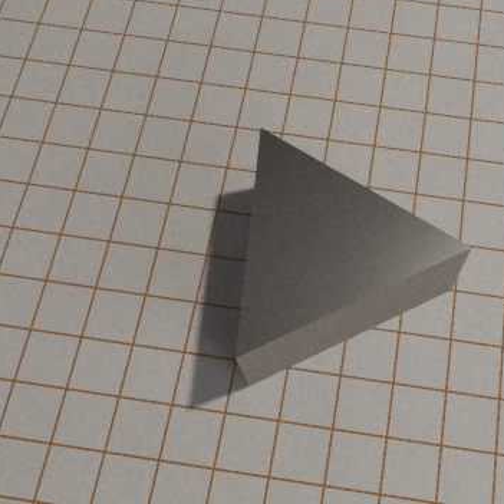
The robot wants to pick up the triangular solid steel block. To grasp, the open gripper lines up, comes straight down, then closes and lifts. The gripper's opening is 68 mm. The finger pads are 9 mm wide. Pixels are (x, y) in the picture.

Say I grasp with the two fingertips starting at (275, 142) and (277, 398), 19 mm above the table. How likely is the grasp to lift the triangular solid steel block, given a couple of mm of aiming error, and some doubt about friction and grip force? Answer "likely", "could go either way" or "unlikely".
could go either way
